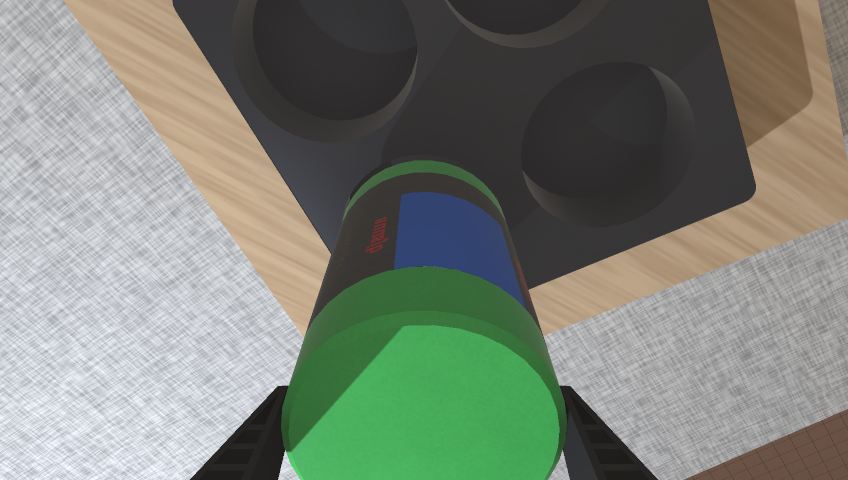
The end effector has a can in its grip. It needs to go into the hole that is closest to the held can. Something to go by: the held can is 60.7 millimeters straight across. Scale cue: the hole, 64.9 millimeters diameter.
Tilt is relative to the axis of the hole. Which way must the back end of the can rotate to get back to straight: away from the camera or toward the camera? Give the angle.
Away from the camera, 3.1°
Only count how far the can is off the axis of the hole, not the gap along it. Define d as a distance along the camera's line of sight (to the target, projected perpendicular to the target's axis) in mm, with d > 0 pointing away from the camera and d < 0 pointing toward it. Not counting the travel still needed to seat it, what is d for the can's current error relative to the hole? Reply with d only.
-7
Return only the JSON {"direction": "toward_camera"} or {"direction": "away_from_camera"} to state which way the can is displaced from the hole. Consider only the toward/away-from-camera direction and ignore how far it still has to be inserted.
{"direction": "toward_camera"}
